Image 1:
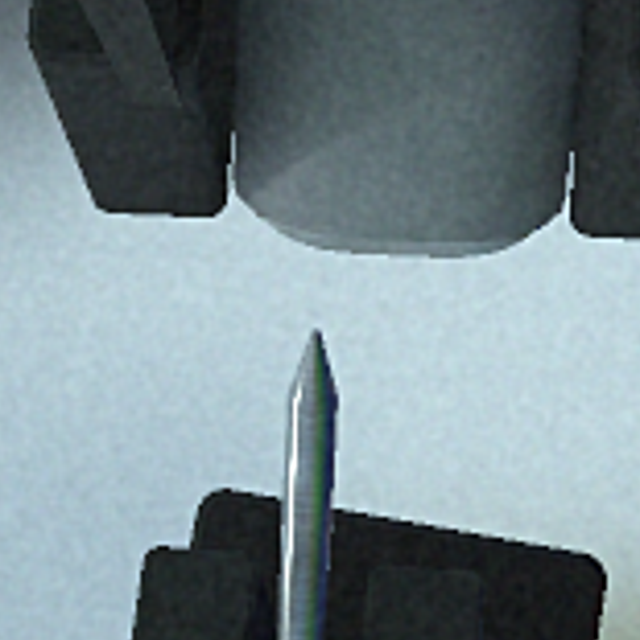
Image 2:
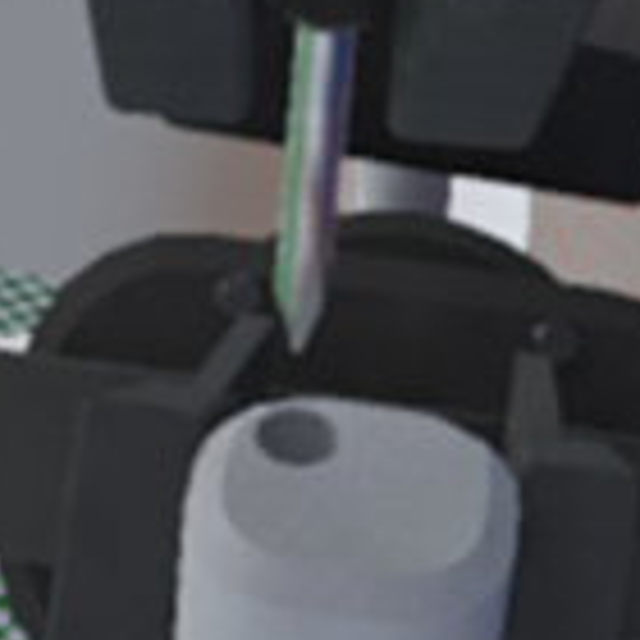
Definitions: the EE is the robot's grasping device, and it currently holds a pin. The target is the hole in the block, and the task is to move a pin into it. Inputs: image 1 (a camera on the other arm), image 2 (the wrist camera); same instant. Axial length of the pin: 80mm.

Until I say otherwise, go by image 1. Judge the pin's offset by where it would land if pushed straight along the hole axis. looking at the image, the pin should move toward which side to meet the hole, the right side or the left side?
the right side
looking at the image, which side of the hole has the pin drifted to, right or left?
left
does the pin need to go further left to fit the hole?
no
